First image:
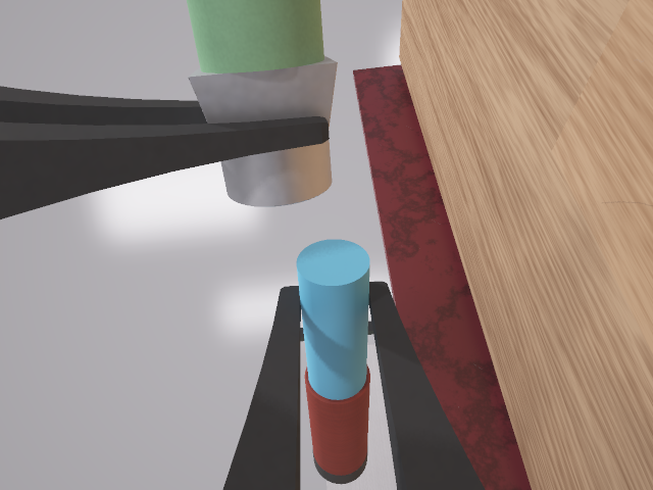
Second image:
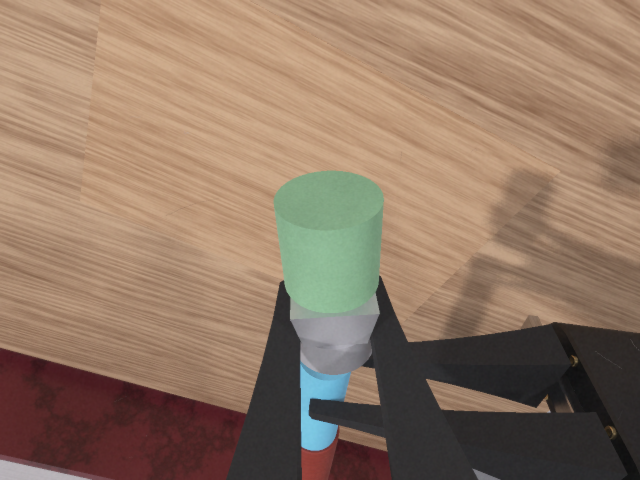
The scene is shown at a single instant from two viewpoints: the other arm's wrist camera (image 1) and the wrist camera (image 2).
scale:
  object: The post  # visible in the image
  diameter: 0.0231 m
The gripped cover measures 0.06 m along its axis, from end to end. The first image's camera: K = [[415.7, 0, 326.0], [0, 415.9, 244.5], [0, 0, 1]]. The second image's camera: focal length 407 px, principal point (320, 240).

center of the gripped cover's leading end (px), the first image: (280, 185)
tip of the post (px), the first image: (333, 260)
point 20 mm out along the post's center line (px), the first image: (331, 206)
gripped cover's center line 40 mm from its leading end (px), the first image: (257, 18)
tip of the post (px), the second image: (326, 356)
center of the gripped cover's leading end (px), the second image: (333, 340)
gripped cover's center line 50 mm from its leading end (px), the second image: (329, 226)
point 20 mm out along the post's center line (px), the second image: (331, 325)
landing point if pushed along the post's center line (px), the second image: (325, 385)
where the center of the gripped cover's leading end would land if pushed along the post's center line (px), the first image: (289, 264)
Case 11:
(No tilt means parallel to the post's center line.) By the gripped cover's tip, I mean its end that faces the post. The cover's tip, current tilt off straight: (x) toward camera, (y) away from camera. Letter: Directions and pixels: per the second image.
y
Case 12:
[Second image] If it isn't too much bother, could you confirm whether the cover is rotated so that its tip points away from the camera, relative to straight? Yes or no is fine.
Yes
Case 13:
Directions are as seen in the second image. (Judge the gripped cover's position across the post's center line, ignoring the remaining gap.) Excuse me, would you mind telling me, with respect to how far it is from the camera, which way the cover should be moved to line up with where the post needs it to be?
Farther from the camera
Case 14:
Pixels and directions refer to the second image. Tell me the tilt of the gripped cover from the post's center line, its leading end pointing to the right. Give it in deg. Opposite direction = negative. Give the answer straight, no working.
8
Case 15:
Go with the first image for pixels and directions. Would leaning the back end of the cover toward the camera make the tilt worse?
No
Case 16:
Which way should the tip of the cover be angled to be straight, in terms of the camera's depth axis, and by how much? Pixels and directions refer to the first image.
Away from the camera, 8°
